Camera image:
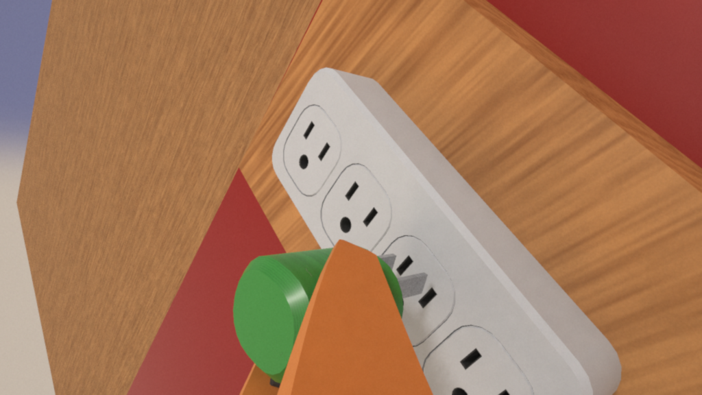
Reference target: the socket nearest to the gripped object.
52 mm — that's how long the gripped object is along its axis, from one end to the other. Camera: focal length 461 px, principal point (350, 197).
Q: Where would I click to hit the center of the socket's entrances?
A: (406, 291)
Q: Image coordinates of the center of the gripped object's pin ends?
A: (403, 287)
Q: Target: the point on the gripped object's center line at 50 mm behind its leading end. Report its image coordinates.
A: (267, 319)
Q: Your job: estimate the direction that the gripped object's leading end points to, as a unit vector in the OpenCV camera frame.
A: [0.71, -0.01, 0.70]
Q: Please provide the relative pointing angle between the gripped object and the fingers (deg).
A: 54.9°
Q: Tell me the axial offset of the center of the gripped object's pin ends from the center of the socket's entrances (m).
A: 0.005 m
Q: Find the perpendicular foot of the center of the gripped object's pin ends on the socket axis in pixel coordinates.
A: (396, 293)
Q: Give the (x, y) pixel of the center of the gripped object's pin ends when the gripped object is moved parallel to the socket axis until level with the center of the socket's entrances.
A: (413, 285)
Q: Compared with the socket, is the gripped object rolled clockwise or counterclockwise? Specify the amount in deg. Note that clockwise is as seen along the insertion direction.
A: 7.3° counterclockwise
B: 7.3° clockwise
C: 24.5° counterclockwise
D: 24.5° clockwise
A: C
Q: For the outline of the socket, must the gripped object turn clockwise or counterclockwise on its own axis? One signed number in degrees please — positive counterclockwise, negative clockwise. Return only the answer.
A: -24.5
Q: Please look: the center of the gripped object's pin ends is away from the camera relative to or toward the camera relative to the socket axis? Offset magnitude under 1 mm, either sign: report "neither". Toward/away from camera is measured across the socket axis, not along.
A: Toward
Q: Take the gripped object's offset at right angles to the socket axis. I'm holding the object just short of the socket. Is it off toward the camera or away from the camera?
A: It's off toward the camera.
